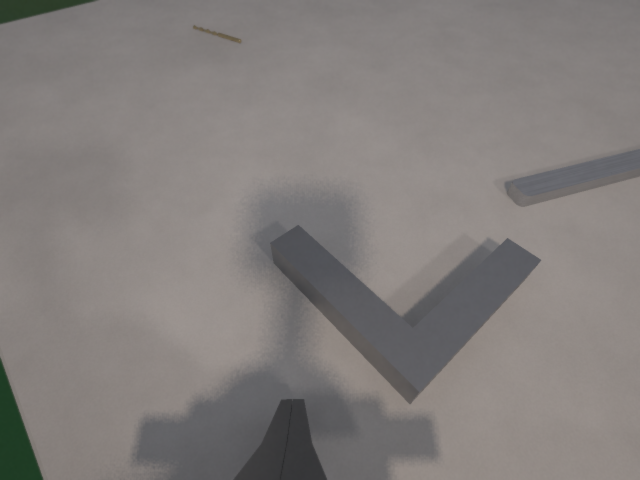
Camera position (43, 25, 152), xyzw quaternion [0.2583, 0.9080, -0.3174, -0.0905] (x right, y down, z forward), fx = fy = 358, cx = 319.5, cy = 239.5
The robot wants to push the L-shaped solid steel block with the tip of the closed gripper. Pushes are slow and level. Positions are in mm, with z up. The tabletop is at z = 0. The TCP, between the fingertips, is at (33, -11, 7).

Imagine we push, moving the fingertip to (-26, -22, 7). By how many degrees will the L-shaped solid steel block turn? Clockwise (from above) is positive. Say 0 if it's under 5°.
0

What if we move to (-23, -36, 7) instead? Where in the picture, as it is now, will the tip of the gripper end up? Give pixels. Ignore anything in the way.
(370, 289)
